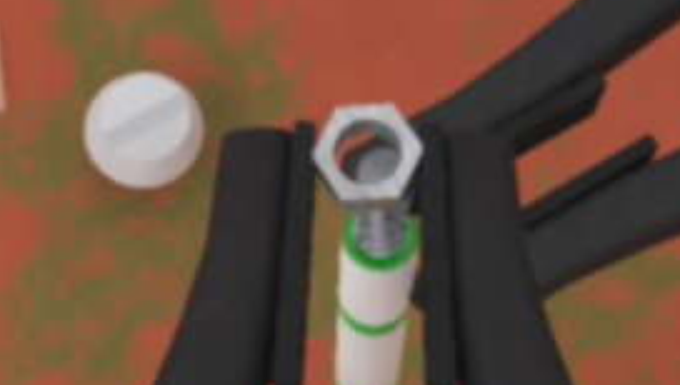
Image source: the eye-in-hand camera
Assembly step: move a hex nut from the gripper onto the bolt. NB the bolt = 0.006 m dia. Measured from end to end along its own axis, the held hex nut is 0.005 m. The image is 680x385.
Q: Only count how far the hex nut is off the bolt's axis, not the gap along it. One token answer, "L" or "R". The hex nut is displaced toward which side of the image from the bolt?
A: L

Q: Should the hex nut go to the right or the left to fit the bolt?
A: It should go to the right.

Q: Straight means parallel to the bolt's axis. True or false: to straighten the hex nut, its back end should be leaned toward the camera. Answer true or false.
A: false
